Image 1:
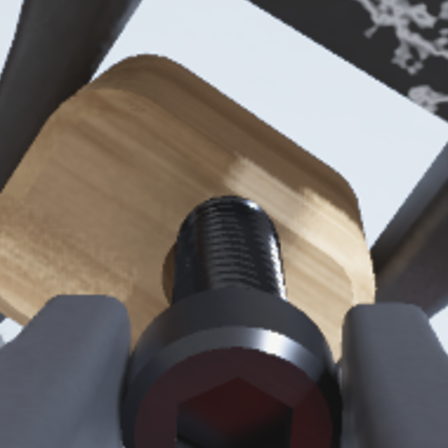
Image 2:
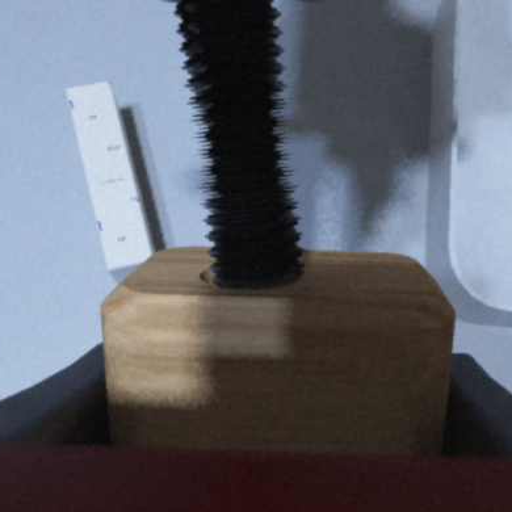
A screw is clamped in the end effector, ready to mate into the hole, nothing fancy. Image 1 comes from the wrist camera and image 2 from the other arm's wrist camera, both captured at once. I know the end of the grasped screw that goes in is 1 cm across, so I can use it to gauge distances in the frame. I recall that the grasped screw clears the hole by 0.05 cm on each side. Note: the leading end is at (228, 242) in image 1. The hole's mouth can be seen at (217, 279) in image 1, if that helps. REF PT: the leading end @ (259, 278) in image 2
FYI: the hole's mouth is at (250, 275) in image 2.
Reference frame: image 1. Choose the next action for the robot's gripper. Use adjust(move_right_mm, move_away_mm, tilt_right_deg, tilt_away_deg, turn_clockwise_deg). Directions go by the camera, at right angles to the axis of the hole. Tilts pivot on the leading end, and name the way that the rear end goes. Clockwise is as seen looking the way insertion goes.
adjust(-0.2, 4.1, -5, -5, 0)
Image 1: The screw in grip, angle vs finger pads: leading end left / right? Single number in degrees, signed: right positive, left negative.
-4
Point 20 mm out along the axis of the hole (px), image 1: (200, 353)
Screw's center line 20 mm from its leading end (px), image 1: (230, 335)
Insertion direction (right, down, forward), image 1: [0.00, -0.28, 0.96]
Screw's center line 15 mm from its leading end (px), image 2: (241, 127)
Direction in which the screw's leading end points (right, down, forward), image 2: [0.09, 0.96, 0.26]
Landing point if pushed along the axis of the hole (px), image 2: (259, 285)
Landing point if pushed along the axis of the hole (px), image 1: (228, 239)
